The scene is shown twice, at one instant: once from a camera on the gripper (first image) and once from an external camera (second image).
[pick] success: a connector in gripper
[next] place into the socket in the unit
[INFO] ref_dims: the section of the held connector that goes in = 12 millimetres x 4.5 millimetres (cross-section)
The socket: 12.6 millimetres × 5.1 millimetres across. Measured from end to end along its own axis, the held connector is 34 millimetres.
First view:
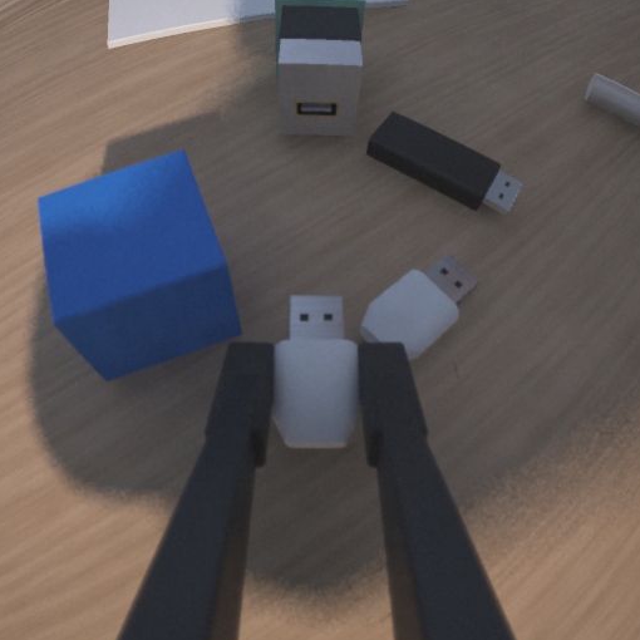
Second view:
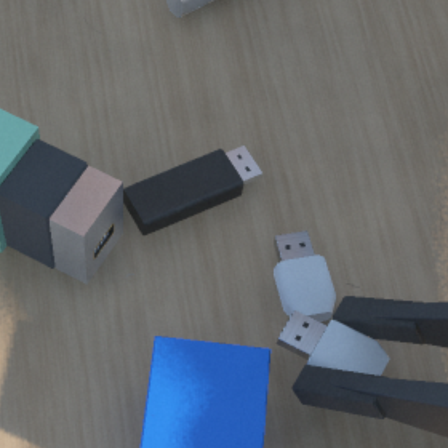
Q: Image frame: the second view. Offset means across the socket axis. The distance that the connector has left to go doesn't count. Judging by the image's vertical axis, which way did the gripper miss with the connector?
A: Up

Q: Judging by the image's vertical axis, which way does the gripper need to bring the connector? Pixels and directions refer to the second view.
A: Down

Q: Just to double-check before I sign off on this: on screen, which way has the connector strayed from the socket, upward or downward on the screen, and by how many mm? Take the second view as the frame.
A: Upward, 1.6 mm

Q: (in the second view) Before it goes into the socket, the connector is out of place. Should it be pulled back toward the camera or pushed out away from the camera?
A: Pushed out
